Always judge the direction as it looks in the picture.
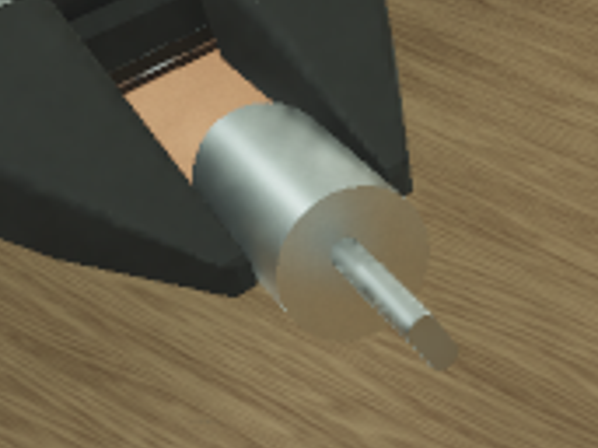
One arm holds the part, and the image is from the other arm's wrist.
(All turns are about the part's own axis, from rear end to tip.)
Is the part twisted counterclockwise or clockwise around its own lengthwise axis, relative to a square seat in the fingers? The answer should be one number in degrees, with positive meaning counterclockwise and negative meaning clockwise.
16
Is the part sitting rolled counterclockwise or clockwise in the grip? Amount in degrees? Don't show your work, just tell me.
16 deg counterclockwise
